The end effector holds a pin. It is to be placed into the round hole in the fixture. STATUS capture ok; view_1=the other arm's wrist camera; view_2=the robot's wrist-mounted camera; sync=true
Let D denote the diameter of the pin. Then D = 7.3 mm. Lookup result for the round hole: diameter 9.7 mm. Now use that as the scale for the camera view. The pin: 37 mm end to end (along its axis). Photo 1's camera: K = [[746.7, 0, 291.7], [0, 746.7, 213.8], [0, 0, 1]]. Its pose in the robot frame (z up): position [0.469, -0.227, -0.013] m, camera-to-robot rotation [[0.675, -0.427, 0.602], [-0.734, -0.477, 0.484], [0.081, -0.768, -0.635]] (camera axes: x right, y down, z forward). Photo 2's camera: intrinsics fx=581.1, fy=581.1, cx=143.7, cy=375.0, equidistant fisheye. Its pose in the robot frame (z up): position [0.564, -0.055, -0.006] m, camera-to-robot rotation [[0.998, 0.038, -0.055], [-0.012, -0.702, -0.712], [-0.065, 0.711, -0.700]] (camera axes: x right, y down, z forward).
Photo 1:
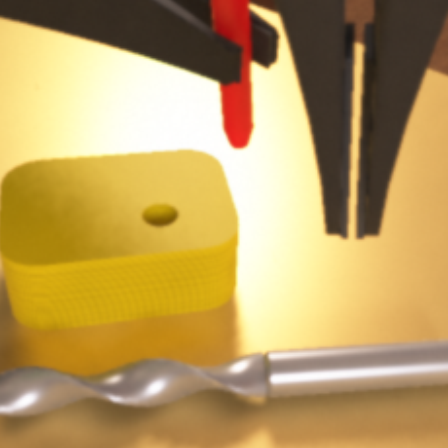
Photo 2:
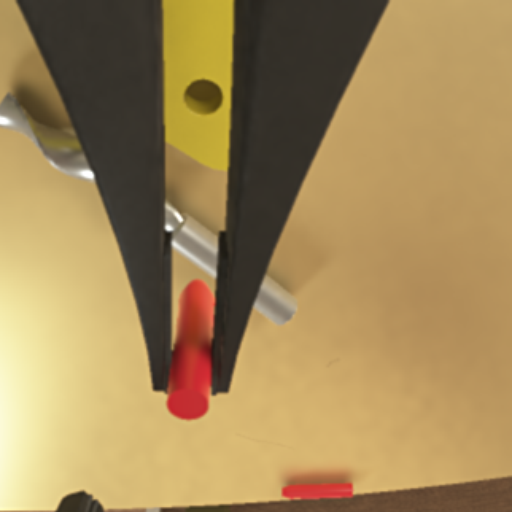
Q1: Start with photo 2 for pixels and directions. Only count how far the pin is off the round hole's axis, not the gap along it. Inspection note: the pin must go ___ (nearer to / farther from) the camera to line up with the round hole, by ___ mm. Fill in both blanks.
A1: Nearer to, 29.9 mm

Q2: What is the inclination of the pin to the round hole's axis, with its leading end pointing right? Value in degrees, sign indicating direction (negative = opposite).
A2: 2

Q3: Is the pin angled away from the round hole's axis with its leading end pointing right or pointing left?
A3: Right

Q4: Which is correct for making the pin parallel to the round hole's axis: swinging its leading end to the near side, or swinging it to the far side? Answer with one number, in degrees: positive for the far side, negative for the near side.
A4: -5

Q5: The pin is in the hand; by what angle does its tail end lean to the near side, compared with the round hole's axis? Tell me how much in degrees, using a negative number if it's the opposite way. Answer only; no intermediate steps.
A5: 5
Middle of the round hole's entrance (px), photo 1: (160, 214)
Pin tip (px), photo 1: (239, 144)
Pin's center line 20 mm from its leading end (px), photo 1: (234, 62)
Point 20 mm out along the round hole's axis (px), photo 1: (157, 155)
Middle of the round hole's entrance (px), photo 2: (203, 97)
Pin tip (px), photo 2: (197, 288)
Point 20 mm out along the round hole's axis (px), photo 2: (205, 125)
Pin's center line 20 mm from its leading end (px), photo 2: (192, 344)
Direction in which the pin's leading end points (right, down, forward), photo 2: [0.12, -0.65, 0.75]
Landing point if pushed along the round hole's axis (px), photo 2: (196, 201)
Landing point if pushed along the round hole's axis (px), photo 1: (233, 272)

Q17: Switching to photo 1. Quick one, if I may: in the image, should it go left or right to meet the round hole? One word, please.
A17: left

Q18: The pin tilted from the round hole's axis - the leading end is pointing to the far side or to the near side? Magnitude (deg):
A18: 1 degree to the near side
